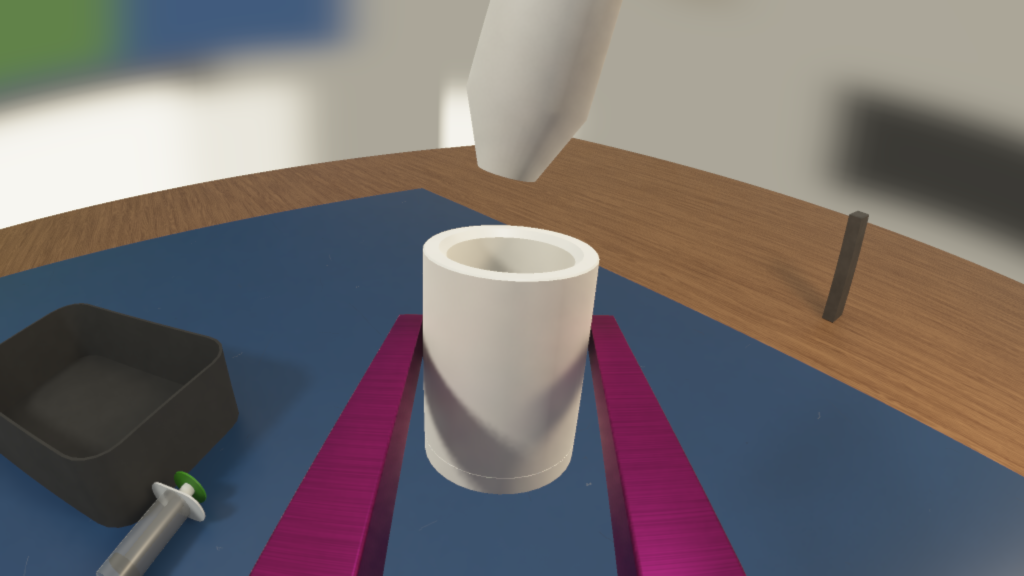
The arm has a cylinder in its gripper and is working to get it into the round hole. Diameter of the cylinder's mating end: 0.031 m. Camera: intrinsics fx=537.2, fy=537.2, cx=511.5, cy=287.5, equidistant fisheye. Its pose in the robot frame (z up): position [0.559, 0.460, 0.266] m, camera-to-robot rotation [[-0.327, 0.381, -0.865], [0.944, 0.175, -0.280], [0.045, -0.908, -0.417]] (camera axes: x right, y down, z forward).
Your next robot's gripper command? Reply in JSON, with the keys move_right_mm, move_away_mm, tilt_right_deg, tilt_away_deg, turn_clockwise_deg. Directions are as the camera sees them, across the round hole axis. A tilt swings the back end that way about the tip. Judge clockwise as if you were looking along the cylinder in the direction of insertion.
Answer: {"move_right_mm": 2.4, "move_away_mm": -9.9, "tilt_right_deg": -12, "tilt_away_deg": 0, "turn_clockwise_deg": 0}

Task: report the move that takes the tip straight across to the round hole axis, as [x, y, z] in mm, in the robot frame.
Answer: [8.6, 5.4, 0.5]

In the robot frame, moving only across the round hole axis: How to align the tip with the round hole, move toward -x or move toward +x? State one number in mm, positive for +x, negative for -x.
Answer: 8.6

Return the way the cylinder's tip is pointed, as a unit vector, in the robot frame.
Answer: [0.12, -0.19, -0.97]

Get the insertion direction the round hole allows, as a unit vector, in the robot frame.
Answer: [0.06, 0.00, -1.00]

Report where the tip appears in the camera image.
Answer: (506, 172)

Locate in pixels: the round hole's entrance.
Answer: (511, 248)

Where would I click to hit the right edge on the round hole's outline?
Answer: (575, 252)

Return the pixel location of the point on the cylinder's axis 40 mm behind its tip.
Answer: (550, 21)

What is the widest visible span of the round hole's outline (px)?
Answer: 130 px

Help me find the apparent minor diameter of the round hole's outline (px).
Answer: 39 px

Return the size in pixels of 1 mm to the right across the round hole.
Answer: 4.1

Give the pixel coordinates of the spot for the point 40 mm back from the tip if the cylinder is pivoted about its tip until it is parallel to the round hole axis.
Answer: (516, 15)

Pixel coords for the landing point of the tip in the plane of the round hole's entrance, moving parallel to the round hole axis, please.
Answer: (502, 236)

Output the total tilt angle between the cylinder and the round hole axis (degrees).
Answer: 12°
